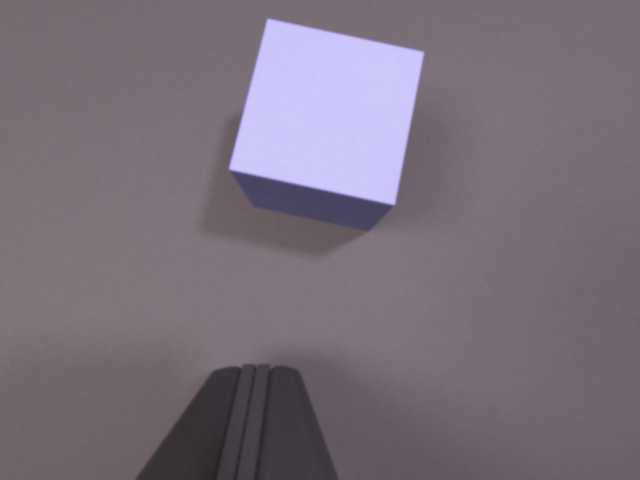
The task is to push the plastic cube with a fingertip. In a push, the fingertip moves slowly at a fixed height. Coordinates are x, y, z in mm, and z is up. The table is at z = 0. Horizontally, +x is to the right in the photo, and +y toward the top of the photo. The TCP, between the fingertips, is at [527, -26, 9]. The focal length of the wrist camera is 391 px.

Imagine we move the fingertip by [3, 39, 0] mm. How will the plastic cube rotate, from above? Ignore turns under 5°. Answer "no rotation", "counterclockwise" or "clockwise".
clockwise

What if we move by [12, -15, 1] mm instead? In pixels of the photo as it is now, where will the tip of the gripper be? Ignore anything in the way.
[322, 471]

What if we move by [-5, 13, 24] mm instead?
[200, 322]
